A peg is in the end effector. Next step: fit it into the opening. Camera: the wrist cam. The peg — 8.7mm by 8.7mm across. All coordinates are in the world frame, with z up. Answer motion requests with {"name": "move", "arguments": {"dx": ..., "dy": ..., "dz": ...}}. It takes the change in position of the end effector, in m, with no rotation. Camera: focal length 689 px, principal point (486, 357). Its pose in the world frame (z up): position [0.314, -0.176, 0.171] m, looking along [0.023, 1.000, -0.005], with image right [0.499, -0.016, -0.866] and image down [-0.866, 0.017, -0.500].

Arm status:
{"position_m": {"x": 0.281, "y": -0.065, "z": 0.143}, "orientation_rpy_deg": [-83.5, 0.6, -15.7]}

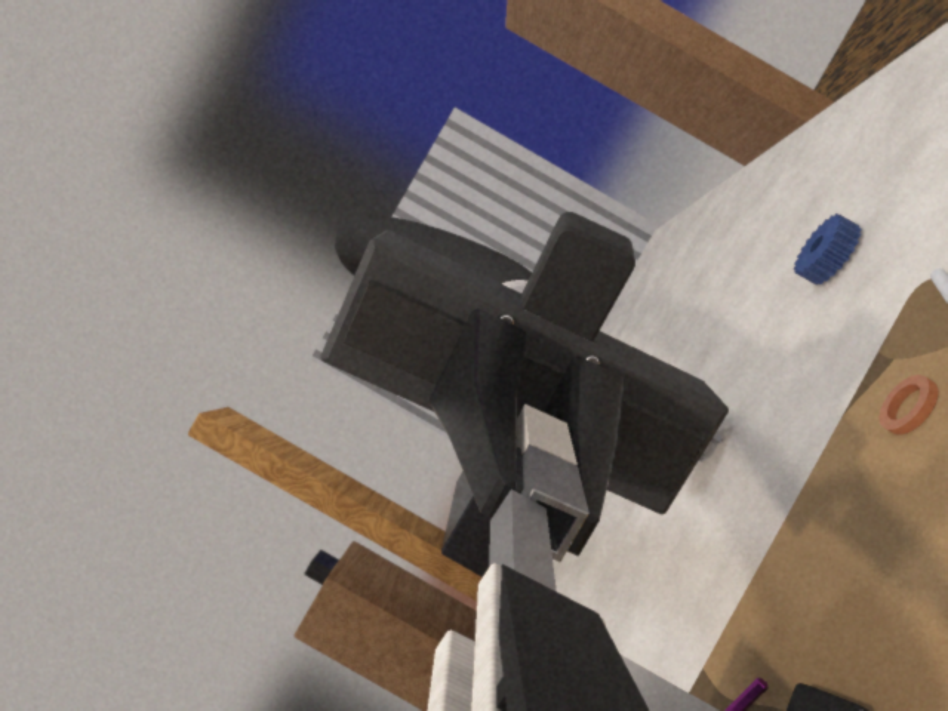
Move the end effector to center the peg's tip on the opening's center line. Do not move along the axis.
{"name": "move", "arguments": {"dx": 0.000, "dy": 0.001, "dz": -0.007}}
